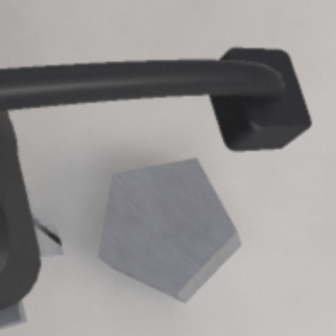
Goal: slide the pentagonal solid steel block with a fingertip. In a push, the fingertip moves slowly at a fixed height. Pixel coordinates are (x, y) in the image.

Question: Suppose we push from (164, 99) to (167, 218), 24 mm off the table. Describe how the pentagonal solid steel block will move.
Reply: It slides along with almost no turn.
